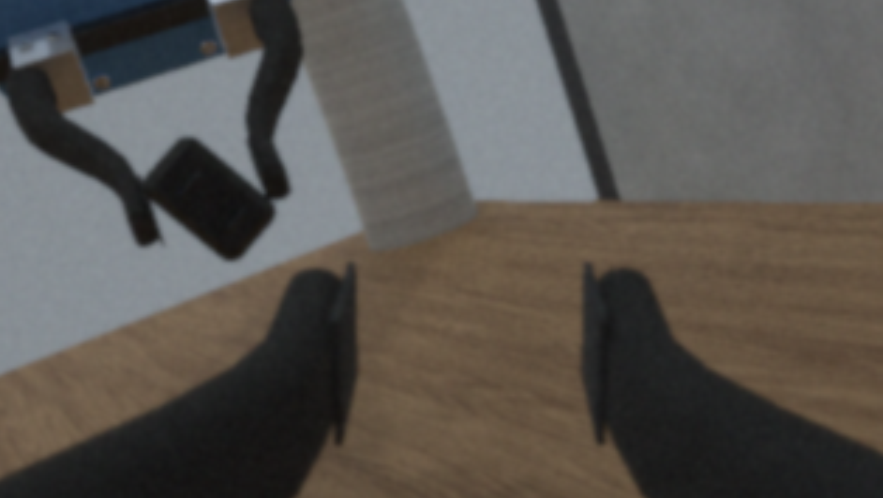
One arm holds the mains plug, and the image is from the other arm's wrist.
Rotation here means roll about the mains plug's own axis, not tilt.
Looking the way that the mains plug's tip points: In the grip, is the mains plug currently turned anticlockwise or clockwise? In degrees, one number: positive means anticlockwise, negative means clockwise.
-31

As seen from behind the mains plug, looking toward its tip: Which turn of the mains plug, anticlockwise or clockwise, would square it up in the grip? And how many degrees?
31 deg anticlockwise
